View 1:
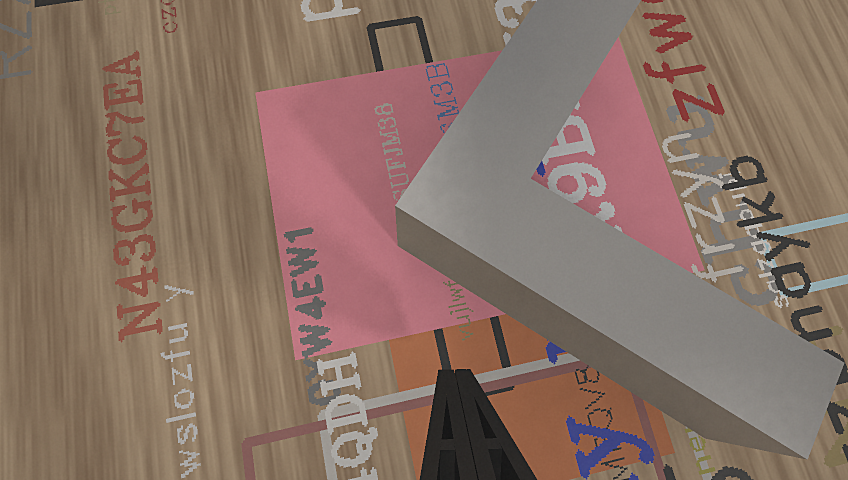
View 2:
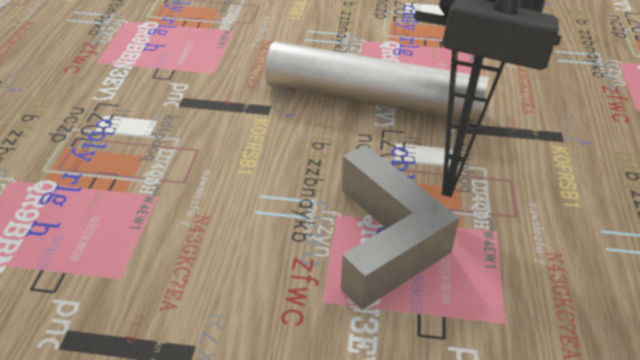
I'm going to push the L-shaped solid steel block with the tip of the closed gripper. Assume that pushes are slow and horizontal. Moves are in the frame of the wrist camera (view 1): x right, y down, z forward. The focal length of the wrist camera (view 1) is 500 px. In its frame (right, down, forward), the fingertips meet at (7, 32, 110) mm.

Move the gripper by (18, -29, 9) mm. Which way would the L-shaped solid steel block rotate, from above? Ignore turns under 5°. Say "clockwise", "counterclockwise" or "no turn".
no turn

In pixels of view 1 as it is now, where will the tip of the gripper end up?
(527, 252)

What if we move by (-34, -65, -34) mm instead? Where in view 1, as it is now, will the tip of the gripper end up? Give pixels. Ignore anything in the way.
(240, 28)

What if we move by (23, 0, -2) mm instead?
(558, 389)
